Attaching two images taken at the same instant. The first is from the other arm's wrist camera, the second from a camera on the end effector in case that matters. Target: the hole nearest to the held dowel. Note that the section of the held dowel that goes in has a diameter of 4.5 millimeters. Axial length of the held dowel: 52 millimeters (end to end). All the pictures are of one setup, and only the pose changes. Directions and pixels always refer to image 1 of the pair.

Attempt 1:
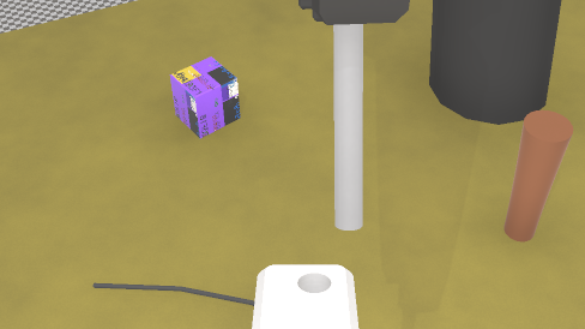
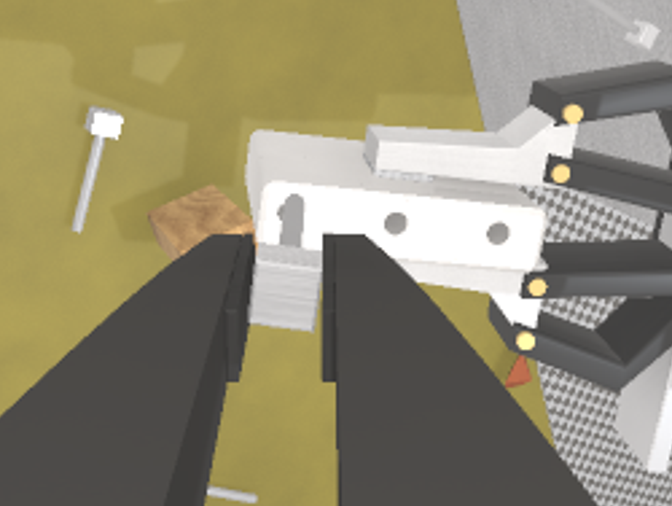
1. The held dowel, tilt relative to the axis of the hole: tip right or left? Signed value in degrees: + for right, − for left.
1.2
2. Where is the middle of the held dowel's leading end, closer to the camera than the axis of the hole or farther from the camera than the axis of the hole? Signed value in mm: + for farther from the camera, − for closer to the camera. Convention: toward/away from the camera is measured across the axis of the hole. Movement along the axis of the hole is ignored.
0.9
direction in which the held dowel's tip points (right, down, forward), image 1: [0.02, 0.97, 0.25]
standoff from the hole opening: 10.6 mm

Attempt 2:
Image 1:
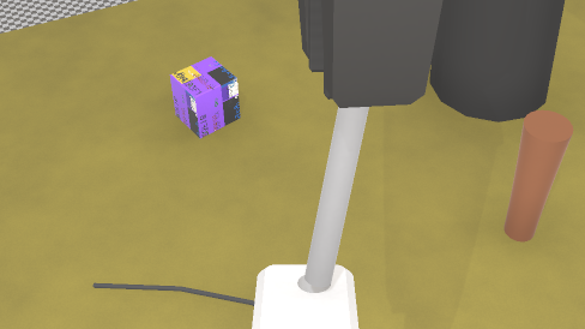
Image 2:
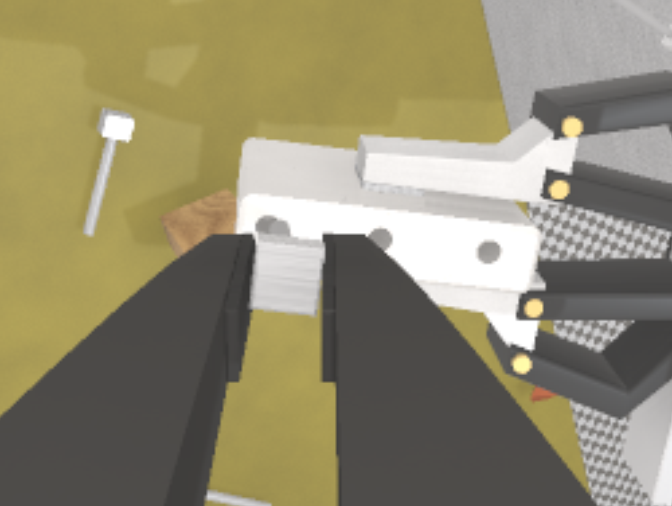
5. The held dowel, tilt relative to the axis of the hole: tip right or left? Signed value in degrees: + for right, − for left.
-9.8
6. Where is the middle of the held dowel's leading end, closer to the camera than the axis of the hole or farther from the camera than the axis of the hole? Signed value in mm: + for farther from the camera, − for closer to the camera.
-2.4
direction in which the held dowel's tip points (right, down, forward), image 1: [-0.17, 0.93, 0.34]
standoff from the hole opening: 2.4 mm

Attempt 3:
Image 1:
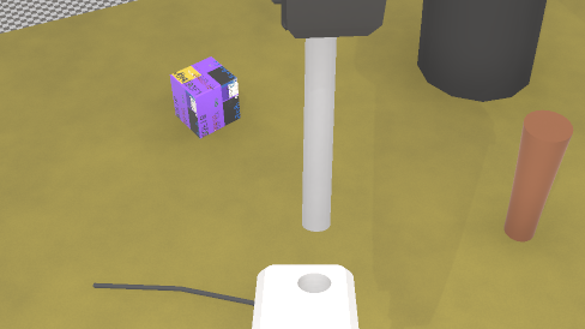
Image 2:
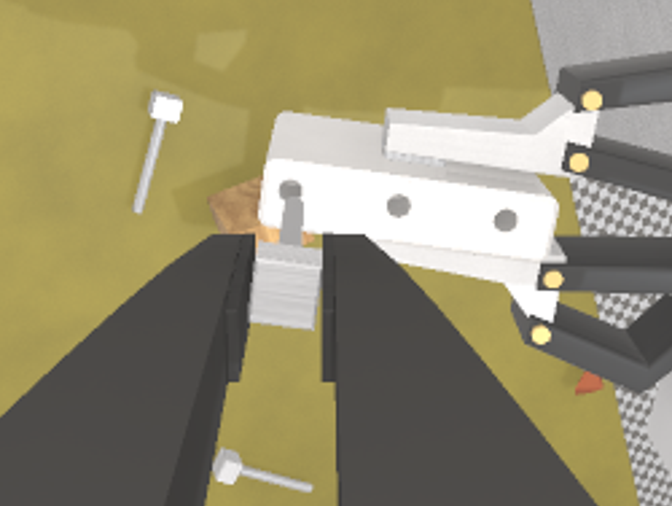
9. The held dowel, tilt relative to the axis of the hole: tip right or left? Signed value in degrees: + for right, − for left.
-1.0
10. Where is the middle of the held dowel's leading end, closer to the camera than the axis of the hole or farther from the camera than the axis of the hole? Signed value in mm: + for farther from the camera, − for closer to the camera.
-1.1
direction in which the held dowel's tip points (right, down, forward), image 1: [-0.02, 0.93, 0.37]
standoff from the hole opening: 11.9 mm

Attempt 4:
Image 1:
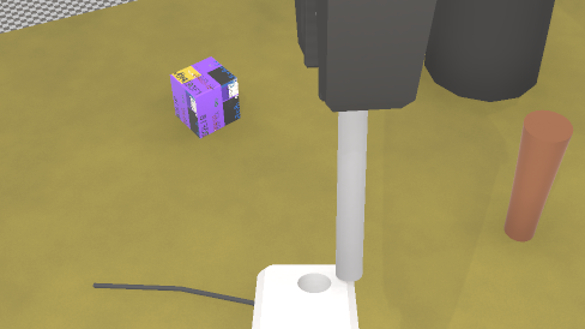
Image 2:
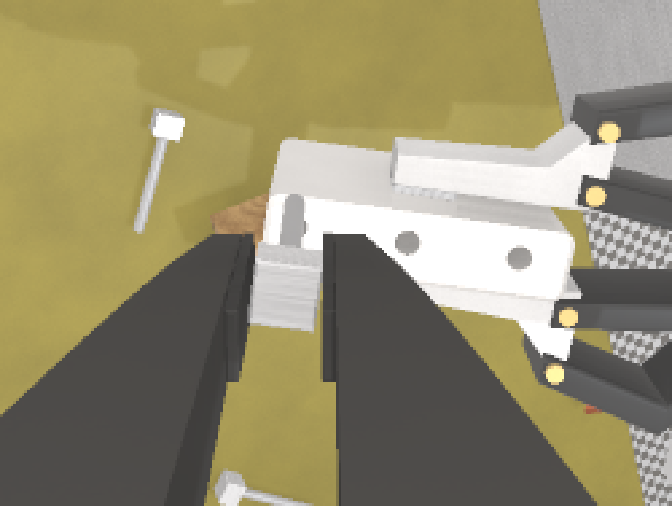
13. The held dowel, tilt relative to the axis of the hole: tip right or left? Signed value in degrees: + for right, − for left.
0.0
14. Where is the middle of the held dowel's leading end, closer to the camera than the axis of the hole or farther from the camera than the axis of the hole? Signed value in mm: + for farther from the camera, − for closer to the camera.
1.0
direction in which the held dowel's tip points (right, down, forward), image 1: [0.00, 0.93, 0.37]
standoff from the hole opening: 1.2 mm

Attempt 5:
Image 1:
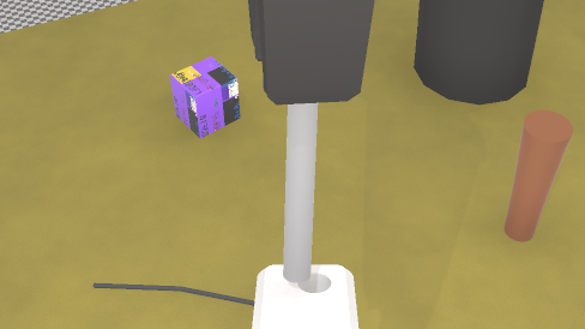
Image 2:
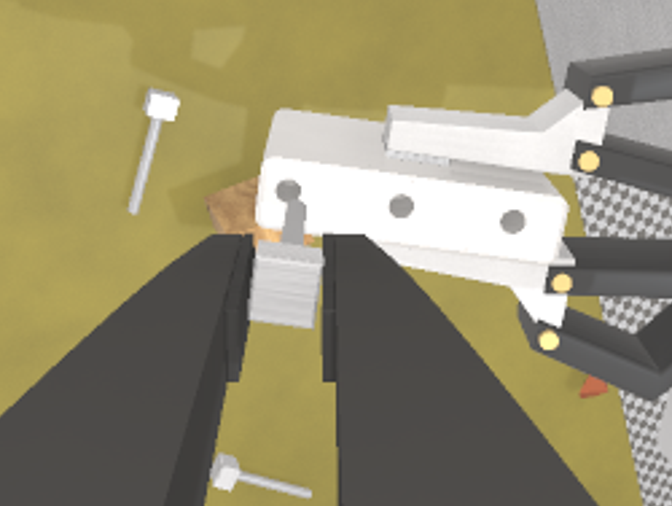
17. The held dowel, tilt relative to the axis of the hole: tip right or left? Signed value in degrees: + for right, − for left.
-2.0
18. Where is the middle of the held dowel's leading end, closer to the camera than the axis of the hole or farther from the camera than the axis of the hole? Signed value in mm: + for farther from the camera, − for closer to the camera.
-2.2
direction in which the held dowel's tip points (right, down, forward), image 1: [-0.03, 0.93, 0.35]
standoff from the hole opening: 3.1 mm

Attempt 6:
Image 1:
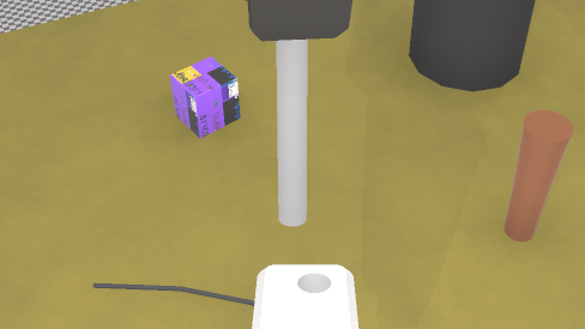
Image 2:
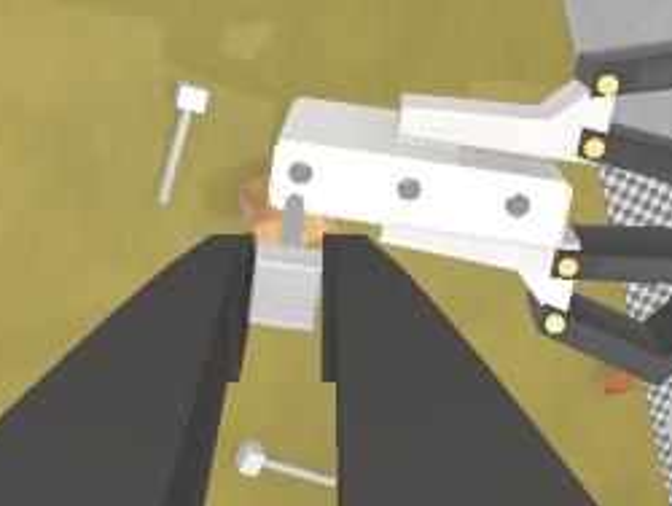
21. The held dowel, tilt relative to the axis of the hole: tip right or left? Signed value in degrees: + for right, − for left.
-0.2
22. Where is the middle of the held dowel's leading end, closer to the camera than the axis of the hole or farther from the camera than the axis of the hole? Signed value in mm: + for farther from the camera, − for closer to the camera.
-0.1
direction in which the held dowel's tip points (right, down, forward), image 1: [0.00, 0.91, 0.41]
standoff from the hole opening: 12.2 mm
